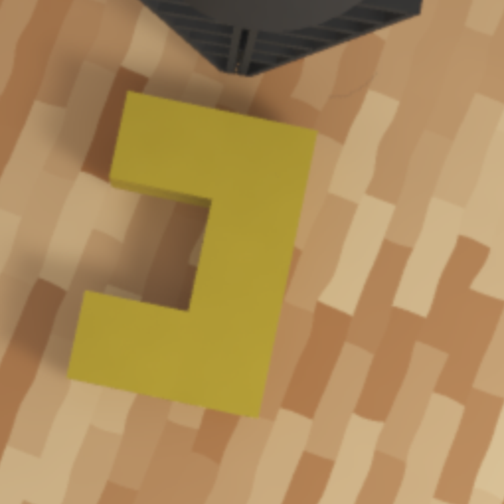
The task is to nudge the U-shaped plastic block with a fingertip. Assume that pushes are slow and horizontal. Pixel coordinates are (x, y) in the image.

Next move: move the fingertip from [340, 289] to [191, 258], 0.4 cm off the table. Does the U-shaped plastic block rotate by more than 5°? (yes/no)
no
